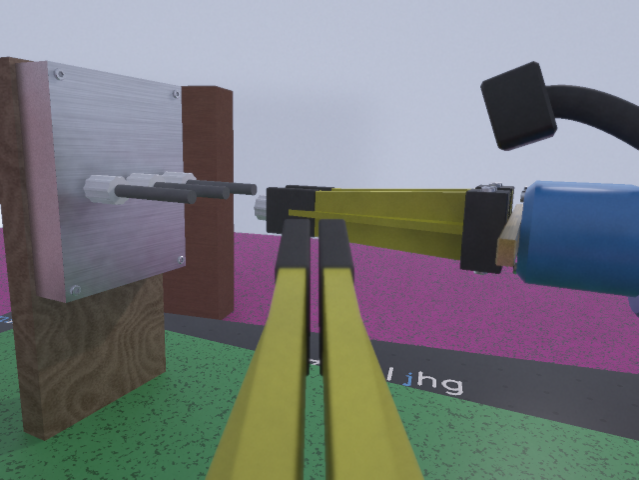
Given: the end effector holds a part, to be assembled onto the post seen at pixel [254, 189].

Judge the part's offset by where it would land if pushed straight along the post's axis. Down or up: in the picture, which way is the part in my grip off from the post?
down
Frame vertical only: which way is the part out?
Toward the bottom
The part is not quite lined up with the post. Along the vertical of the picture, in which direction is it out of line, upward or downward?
Downward
